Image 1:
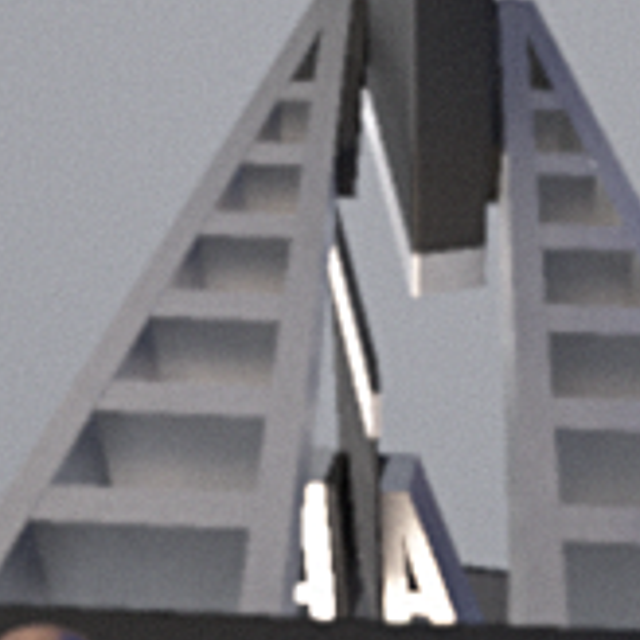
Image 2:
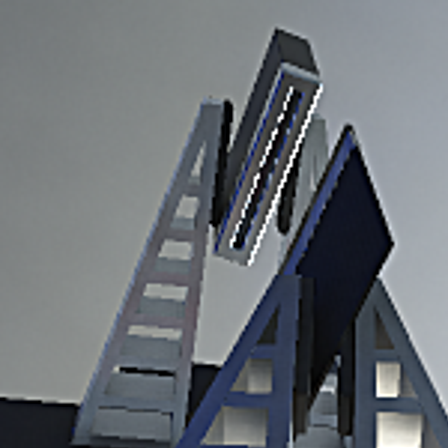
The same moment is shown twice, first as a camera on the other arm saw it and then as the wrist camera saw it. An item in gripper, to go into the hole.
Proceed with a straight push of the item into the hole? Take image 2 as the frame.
No. Shift the item 0.7 cm to the left and 0.2 cm nearer to the camera. Then push it straight in.
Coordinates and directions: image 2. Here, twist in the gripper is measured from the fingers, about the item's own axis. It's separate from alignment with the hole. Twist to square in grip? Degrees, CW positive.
-22°
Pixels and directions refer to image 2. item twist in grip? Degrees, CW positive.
+22°
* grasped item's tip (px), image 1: (348, 267)
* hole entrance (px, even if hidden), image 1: (414, 178)
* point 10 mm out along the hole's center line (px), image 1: (414, 255)
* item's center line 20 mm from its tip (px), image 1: (354, 401)
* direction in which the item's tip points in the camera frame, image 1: [0.00, -0.85, -0.52]
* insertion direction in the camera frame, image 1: [0.00, -0.85, -0.52]
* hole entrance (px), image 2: (265, 173)
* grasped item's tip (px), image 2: (311, 206)
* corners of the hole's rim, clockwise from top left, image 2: (292, 89), (302, 93), (240, 251), (230, 247)
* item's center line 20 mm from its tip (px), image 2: (321, 259)
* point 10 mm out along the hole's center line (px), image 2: (267, 195)
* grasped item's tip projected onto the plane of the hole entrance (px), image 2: (306, 180)
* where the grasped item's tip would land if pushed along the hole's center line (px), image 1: (345, 179)
